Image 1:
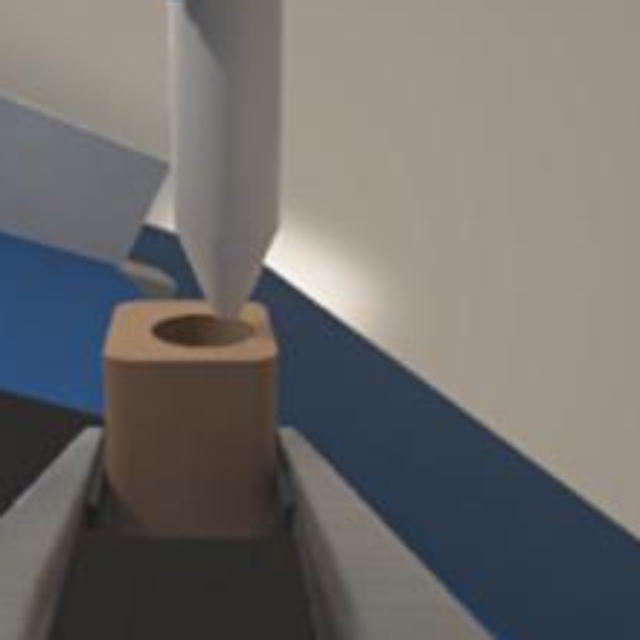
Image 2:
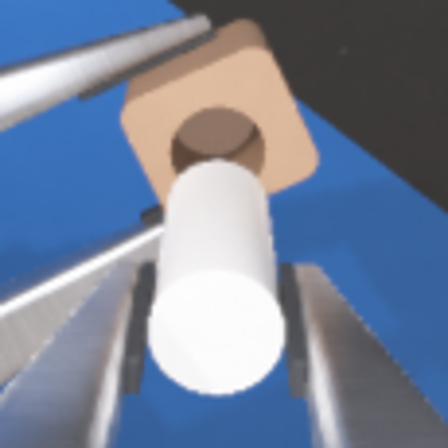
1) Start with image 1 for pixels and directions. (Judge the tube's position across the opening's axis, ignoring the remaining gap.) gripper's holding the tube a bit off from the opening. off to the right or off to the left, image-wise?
to the right
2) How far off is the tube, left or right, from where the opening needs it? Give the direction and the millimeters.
5 mm right
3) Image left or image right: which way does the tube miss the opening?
Image right
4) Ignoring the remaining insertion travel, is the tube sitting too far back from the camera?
No.
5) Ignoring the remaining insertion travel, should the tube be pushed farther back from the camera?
Yes.
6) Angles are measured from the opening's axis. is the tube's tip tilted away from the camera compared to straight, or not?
yes
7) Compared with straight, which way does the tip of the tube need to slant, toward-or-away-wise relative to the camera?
Toward the camera
